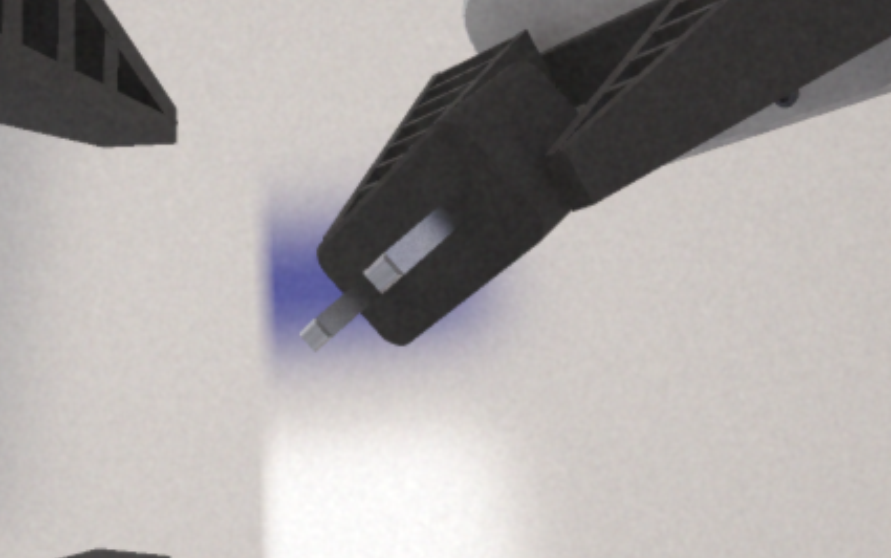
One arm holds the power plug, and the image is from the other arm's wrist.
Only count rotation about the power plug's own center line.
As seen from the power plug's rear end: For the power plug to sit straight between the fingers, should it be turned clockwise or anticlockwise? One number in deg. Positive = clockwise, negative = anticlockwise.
-17
